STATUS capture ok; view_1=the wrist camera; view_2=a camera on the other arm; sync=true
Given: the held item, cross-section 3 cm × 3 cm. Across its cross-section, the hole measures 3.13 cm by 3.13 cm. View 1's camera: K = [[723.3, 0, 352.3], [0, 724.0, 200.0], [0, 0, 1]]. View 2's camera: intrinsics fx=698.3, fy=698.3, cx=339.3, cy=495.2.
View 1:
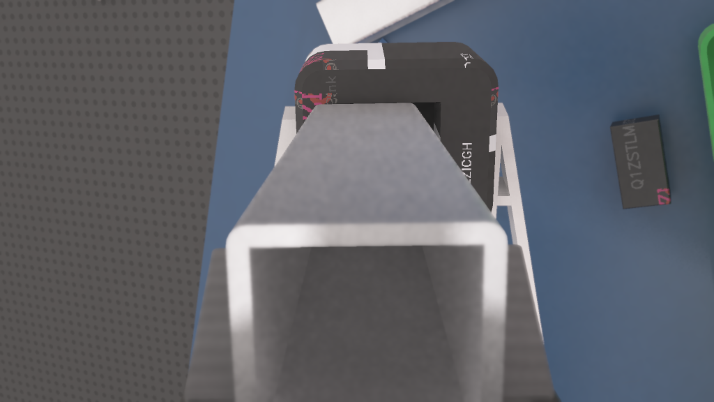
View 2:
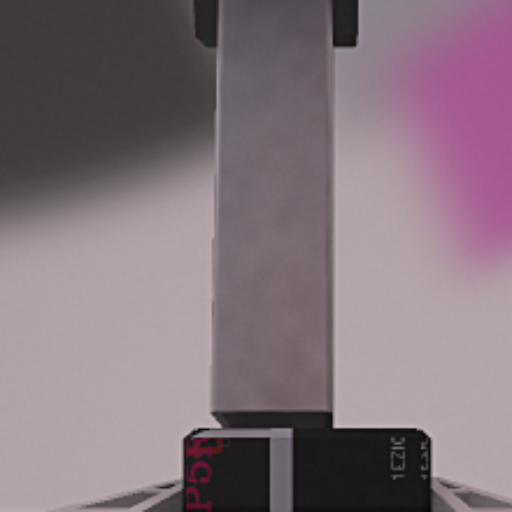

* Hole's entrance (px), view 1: x=386, y=155
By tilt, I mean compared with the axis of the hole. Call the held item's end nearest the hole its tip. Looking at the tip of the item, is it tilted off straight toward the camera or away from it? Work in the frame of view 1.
Away
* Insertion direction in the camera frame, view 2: [0.00, 1.00, 0.00]
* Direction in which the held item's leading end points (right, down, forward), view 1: [0.02, -0.23, 0.97]
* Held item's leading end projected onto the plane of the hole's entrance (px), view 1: x=365, y=152
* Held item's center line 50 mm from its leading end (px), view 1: x=365, y=192
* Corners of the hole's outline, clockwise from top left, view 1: x=332, y=103, x=441, y=101, x=438, y=204, x=335, y=205
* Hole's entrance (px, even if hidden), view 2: x=300, y=436
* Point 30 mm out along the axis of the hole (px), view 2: x=299, y=321
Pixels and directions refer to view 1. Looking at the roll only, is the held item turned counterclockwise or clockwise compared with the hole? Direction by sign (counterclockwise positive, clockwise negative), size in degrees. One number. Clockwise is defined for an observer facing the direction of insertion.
0
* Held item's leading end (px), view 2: x=276, y=423
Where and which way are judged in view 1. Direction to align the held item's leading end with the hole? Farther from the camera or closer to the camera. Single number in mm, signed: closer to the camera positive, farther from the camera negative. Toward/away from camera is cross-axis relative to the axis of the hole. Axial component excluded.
-1.4
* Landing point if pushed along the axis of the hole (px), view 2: x=276, y=436
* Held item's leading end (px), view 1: x=365, y=155
